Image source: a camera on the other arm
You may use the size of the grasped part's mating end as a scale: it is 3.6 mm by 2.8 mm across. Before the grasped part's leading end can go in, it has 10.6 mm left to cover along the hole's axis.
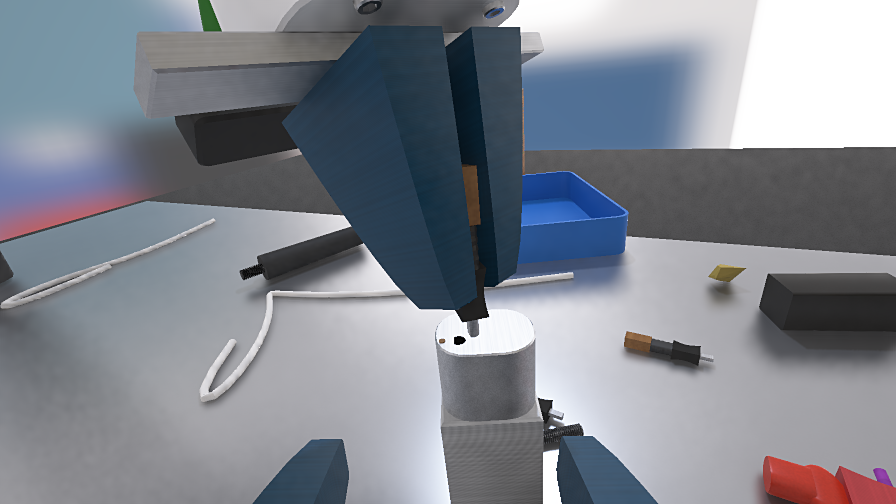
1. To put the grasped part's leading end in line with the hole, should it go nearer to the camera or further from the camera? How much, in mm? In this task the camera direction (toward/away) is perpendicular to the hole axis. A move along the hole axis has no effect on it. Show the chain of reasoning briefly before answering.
Lower end at [472, 334], hole at [458, 340]
Gap along the axis ≈ 10.6 mm
Pushed straight in, it lands at [475, 365]
Its miss has a component of 26.4 px nearer to the camera
Scale that way ≈ 2.19 px/mm
Offset = 26.4 / 2.19 = 12.1 mm
So: further, 12.1 mm
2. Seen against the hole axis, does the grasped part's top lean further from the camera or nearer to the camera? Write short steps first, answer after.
If it were straight, the grasped part would be seen about 54° from end-on
It's seen about 60° from end-on
Its top leans 60 - 54 = 6° further from the camera, so its lower end points nearer to the camera
So: further
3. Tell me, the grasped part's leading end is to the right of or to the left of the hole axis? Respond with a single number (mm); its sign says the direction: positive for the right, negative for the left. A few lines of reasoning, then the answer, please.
Lower end at [472, 334], hole at [458, 340]
Gap along the axis ≈ 10.6 mm
Pushed straight in, it lands at [475, 365]
Its miss has a component of 14.4 px to the right
Scale that way ≈ 3.43 px/mm
Offset = 14.4 / 3.43 = 4.2 mm
So: 4.2
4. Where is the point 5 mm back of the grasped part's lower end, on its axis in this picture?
[471, 317]
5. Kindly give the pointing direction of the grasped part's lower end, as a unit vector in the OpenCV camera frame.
[0.09, 0.95, 0.31]
